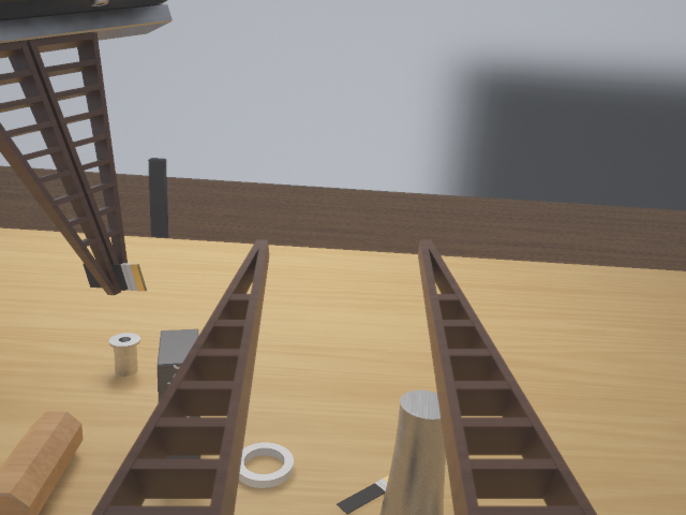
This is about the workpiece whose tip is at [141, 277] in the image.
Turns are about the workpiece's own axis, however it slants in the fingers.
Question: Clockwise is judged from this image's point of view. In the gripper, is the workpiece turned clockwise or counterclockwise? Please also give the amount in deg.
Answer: 4 deg clockwise
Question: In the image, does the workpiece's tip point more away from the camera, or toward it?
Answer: Toward
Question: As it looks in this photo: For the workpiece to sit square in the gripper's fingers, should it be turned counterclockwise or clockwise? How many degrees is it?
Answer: 4 deg counterclockwise
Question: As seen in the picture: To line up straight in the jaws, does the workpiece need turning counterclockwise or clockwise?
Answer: Counterclockwise
